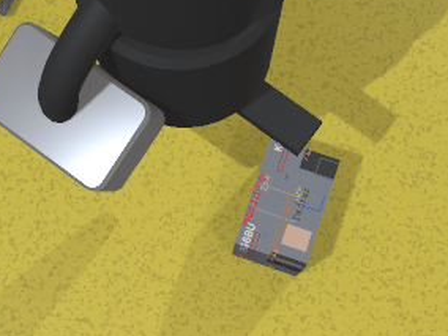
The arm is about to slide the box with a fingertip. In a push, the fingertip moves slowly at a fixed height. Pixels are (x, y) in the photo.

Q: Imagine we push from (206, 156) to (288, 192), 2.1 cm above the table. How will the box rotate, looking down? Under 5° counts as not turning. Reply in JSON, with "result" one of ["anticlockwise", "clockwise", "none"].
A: {"result": "clockwise"}
